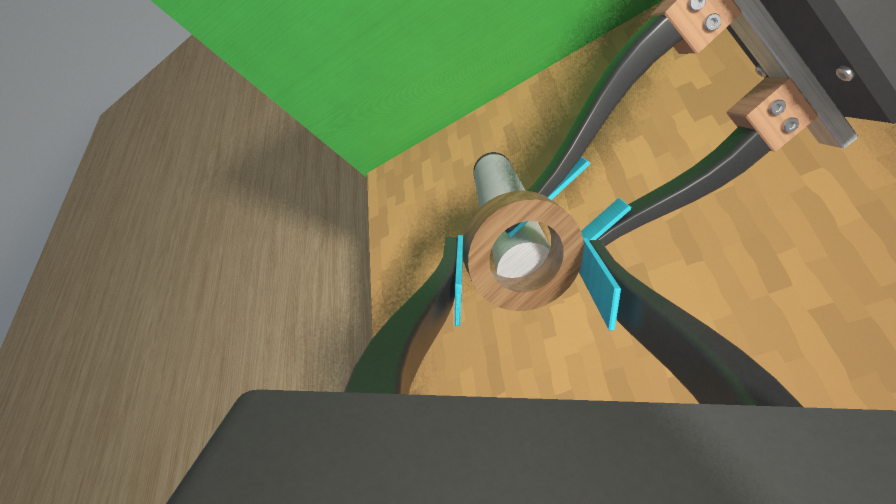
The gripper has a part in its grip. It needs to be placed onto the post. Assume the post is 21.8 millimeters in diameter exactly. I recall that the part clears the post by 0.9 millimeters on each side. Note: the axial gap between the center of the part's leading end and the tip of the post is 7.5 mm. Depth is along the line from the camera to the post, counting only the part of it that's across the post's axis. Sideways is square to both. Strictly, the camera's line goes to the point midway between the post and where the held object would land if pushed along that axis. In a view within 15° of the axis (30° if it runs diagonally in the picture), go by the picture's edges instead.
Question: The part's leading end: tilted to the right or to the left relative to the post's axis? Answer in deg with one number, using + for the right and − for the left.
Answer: -9

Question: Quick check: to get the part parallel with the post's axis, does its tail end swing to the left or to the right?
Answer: Left

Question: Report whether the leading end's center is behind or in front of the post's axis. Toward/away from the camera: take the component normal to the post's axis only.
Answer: In front

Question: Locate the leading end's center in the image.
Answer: x=516, y=245

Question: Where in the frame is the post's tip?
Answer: x=528, y=271

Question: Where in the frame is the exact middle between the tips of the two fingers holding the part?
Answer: x=521, y=253

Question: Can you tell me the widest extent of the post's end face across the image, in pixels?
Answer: 63 px

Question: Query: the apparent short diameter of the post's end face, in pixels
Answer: 56 px

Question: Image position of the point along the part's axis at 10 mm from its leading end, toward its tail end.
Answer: x=525, y=255

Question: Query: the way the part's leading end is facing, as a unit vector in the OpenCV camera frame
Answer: [-0.15, -0.35, 0.92]

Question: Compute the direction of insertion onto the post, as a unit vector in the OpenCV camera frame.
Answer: [0.01, -0.36, 0.93]

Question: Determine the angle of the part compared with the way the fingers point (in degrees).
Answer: 11°

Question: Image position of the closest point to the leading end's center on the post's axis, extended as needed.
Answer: x=531, y=280

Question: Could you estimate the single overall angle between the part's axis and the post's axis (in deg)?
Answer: 9°
